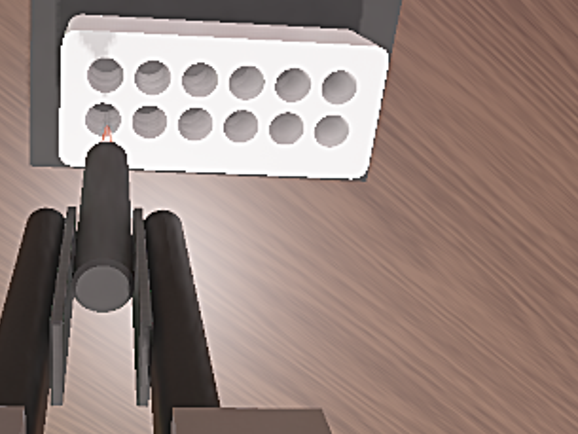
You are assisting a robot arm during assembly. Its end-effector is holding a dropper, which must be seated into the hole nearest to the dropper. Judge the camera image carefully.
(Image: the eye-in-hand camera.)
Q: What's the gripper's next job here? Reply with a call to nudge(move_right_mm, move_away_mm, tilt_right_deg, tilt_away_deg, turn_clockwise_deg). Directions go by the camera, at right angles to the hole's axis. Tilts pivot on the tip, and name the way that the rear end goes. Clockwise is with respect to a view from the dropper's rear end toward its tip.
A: nudge(-1.6, 1.0, 0, 0, 0)
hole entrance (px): (103, 119)
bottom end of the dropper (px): (107, 127)
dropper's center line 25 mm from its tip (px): (106, 160)
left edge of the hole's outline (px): (84, 119)
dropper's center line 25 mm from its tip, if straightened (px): (106, 160)
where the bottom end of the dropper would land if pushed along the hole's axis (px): (107, 117)
